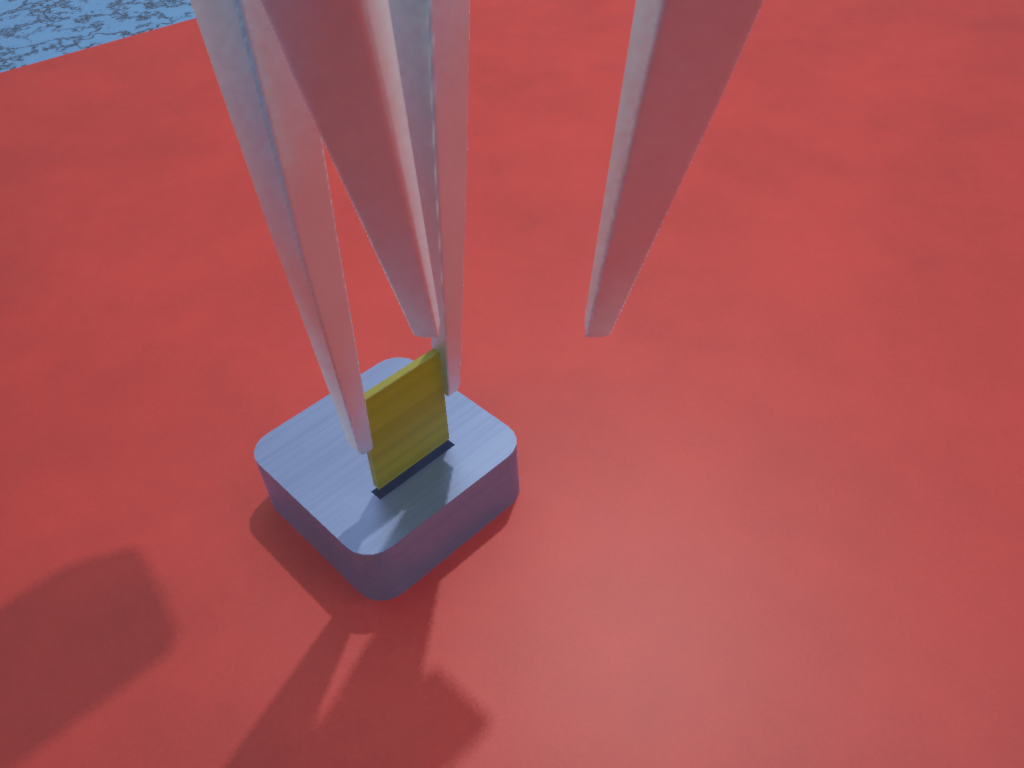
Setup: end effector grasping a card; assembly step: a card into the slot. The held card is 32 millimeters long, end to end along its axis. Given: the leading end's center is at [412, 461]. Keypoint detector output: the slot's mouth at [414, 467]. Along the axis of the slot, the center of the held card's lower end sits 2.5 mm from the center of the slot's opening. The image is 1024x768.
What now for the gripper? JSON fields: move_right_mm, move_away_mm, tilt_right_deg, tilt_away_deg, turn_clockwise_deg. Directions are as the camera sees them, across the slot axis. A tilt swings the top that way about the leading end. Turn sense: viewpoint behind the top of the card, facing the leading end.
{"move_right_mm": 0.1, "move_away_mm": 0.1, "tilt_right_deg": -1, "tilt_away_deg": 2, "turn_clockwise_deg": 0}

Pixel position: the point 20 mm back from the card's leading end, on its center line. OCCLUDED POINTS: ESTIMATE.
[404, 409]

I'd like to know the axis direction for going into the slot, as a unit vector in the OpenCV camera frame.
[0.05, 0.73, 0.69]

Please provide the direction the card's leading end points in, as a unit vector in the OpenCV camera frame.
[0.02, 0.71, 0.70]

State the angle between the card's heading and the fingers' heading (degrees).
0.4 degrees

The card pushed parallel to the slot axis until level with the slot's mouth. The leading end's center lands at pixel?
[413, 468]

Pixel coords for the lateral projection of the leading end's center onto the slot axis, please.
[412, 461]
